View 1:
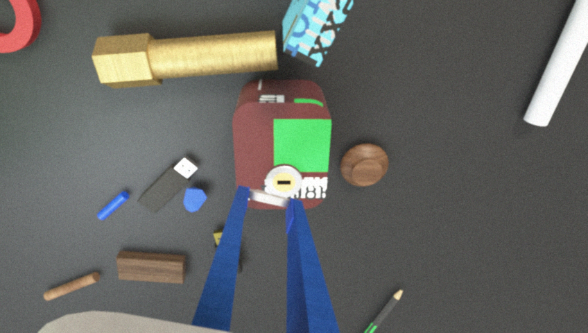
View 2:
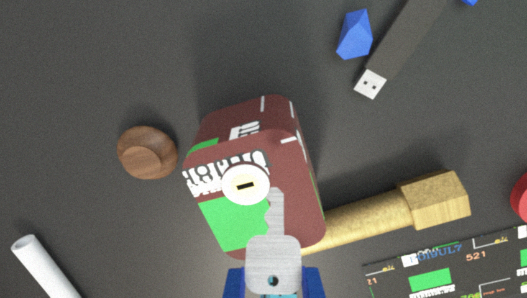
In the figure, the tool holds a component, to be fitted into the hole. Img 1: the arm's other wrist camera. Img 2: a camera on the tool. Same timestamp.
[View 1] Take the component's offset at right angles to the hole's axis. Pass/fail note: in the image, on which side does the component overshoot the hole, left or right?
Left

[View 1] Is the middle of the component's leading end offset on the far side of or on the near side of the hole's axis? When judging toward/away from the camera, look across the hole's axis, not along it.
far side

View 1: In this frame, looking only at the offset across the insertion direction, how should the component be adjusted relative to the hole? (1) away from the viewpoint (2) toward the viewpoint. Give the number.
2

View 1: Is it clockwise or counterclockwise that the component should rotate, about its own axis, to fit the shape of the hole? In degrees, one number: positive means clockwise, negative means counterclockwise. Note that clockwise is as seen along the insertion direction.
-16

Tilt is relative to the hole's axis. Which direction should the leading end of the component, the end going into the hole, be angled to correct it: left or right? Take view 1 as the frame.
right

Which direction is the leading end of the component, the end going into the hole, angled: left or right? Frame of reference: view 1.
left

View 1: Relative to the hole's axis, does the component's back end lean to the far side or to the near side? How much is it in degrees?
29° to the near side

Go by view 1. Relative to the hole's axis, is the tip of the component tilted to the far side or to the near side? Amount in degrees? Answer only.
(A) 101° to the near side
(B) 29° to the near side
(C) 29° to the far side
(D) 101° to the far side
C
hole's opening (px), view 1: (284, 182)
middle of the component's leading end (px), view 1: (260, 192)
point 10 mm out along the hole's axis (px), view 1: (284, 191)
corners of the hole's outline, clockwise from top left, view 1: (277, 180), (290, 180), (290, 184), (277, 184)
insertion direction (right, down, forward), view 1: [-0.03, -0.50, 0.87]
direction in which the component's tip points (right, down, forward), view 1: [-0.20, -0.02, 0.98]
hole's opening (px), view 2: (245, 185)
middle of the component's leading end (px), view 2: (274, 188)
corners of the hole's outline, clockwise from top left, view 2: (235, 185), (252, 180), (255, 186), (237, 190)
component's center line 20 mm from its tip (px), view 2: (273, 236)
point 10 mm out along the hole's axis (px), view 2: (243, 199)
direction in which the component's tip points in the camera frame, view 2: [0.03, -0.86, 0.51]
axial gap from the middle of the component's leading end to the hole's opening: 8.9 mm
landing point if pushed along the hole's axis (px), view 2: (273, 176)
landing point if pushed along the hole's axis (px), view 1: (261, 184)
